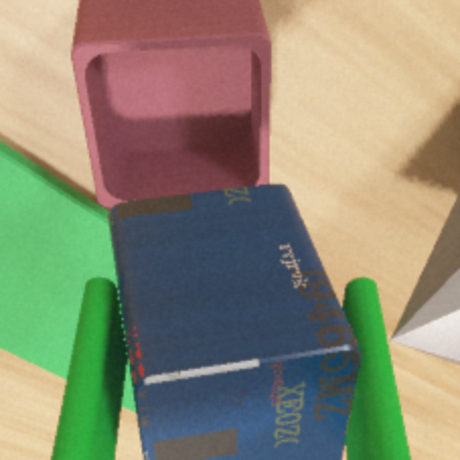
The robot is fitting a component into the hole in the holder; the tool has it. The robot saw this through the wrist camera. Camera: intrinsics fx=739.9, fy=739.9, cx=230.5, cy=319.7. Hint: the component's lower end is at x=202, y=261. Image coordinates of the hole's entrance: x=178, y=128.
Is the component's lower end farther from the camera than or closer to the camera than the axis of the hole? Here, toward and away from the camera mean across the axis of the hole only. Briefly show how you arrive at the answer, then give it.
Leading end at x=202, y=261, hole at x=178, y=128
Gap along the axis ≈ 30.4 mm
Pushed straight in, it lands at x=192, y=142
Its miss has a component of 14.2 px farther from the camera
Scale that way ≈ 5.31 px/mm
Offset = 14.2 / 5.31 = 2.7 mm
=> farther
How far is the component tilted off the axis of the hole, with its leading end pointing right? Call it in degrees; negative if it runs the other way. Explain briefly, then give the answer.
Leading end at x=202, y=261
20 mm back along its center line: x=232, y=370
If it were straight, that would be at x=212, y=371
The difference has a component of 19.9 px right
At about 8.36 px/mm, that's 19.9 / 8.36 = 2.4 mm
Its rear end leans asin(2.4 / 20) = 7° that way, so its leading end points left
=> -7
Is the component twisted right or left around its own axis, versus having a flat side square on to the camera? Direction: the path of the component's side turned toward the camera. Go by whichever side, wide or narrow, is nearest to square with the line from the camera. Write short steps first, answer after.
Across its leading end, its midline runs from x=116, y=273 to x=286, y=250
Square to the camera, that would run from x=118, y=284 to x=286, y=239
So it's rolled about 10° right
=> right
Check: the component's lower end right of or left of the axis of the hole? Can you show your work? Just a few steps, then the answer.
Leading end at x=202, y=261, hole at x=178, y=128
Gap along the axis ≈ 30.4 mm
Pushed straight in, it lands at x=192, y=142
Its miss has a component of 13.1 px right
Scale that way ≈ 6.04 px/mm
Offset = 13.1 / 6.04 = 2.2 mm
=> right
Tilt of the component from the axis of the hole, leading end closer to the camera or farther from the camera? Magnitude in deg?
0°
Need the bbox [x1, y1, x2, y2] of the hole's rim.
[80, 43, 261, 202]
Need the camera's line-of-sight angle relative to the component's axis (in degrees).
42
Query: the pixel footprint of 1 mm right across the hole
6.1
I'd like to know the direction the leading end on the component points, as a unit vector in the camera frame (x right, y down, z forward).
[-0.20, -0.70, 0.68]
